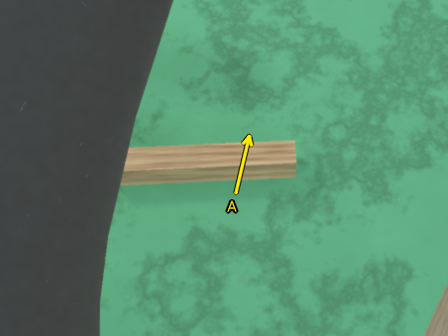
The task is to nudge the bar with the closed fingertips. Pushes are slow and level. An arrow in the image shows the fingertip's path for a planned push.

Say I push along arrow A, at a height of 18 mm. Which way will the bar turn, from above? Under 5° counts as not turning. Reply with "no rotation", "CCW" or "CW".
CCW
